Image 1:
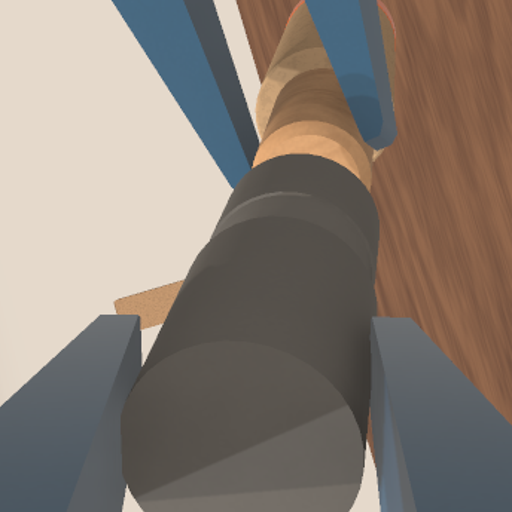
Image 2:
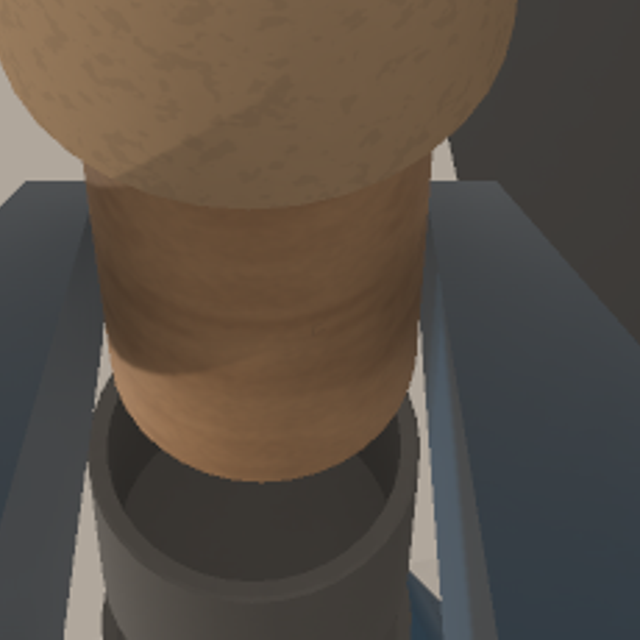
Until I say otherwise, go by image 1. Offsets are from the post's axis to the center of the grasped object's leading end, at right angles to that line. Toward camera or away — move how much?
1.9 mm toward the camera.

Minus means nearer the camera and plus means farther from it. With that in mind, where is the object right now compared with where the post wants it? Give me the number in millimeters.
+1.9 mm

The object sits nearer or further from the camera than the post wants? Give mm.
Further, 1.9 mm.
